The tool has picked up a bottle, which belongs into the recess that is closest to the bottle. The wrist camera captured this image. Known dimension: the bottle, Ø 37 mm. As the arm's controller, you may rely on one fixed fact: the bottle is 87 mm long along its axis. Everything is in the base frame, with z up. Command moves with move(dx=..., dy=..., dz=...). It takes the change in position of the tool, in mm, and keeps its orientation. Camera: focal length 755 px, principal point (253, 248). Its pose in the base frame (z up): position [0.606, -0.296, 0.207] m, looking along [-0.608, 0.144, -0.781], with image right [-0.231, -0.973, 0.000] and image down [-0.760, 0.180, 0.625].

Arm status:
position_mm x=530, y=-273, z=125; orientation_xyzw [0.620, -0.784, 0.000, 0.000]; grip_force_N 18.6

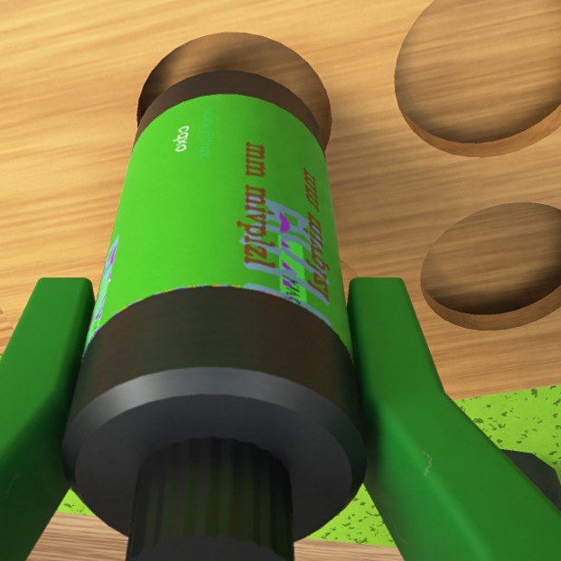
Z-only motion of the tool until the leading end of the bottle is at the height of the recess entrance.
move(dx=0, dy=0, dz=-7)

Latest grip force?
18.6 N
